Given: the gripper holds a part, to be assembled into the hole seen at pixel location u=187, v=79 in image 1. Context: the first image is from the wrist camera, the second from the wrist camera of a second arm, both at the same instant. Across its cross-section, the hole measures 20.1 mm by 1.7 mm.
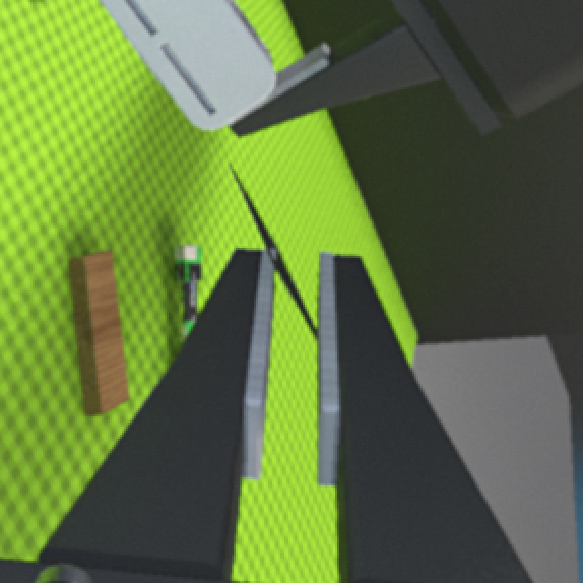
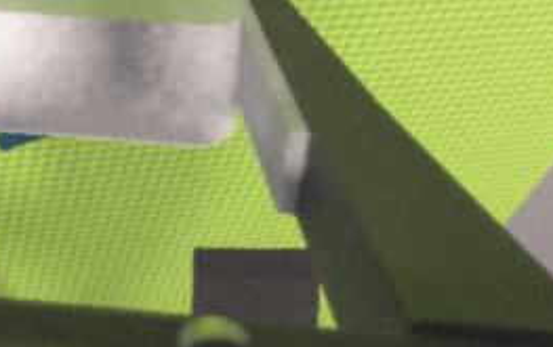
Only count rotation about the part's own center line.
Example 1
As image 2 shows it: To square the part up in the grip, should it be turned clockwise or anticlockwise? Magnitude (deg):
anticlockwise, 30.5 degrees
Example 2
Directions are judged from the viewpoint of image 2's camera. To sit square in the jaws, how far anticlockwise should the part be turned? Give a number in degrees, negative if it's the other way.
30.5
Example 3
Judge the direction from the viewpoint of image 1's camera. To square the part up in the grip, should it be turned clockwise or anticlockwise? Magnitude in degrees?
clockwise, 30.5 degrees
